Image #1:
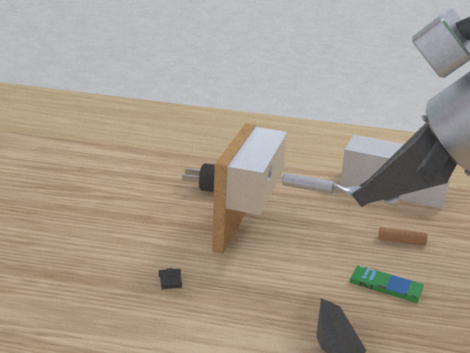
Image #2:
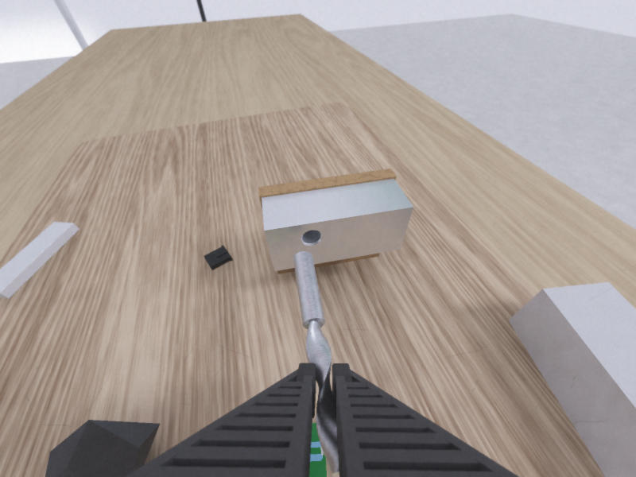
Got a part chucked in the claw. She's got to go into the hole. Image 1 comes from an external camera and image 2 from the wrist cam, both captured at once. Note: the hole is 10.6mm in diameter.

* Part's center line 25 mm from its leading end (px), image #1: (315, 184)
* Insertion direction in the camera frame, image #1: [-0.96, -0.17, 0.23]
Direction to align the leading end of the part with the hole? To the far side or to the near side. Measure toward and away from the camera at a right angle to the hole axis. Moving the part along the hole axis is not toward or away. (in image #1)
Far side
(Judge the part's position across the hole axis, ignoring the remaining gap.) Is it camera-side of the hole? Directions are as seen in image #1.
Yes.
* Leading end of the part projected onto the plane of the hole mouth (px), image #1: (268, 176)
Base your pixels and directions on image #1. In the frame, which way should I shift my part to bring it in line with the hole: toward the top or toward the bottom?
top
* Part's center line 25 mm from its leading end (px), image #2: (309, 297)
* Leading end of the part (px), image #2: (302, 256)
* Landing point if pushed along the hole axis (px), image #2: (299, 239)
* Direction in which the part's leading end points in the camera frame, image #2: [-0.17, -0.72, 0.67]
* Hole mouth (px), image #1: (270, 172)
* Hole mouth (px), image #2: (311, 238)
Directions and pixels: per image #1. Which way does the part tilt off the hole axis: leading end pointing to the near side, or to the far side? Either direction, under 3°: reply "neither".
neither
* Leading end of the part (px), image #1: (283, 178)
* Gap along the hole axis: 12 mm
